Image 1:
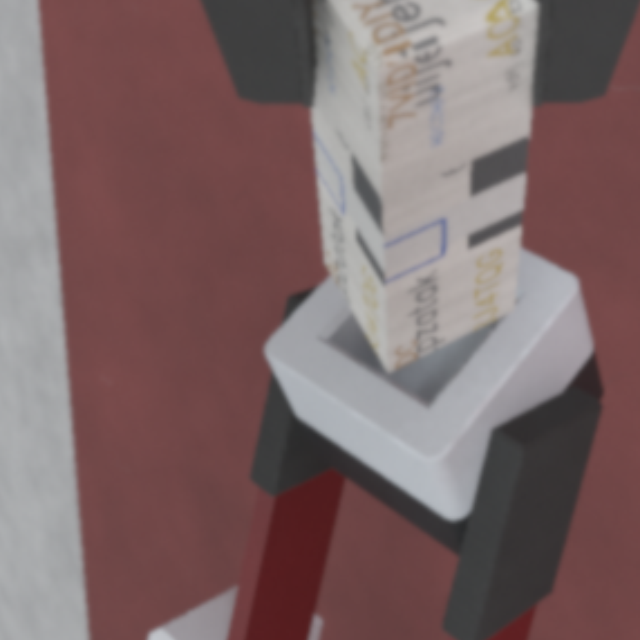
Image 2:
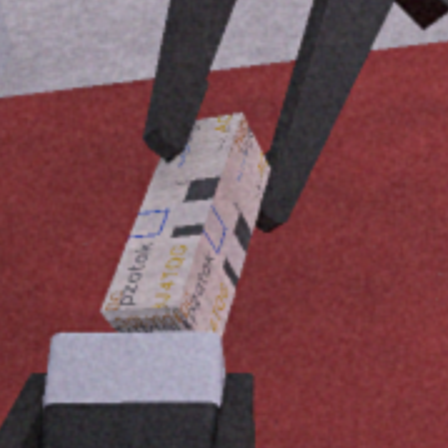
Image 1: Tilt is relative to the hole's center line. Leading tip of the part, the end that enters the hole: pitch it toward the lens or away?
Toward the lens
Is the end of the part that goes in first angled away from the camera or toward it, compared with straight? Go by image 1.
away
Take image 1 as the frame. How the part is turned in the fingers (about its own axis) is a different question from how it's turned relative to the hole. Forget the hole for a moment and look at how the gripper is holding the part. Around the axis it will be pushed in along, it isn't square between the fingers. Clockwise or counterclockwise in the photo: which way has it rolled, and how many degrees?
counterclockwise, 28 degrees
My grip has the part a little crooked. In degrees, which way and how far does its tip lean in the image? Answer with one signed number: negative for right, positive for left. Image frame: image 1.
11°
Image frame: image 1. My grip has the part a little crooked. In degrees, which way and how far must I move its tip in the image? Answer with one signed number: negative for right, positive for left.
-11°
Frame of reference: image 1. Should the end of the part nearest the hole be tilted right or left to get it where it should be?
right
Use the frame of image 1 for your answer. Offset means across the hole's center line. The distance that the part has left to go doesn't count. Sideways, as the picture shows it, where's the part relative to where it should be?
Too far right
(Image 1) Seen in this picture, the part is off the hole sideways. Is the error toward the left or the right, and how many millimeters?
Toward the right, 0.7 mm
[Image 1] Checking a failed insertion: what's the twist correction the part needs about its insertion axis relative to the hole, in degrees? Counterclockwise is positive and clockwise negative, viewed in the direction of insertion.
22°
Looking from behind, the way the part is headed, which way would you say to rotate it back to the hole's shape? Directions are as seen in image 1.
Counterclockwise.
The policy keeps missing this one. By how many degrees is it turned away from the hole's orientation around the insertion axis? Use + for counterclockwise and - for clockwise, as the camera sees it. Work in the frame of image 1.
-22°
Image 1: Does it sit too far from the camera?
No.
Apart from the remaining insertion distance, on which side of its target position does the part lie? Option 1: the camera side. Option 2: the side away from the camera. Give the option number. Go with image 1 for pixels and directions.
1
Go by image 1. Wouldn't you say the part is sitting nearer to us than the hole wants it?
Yes
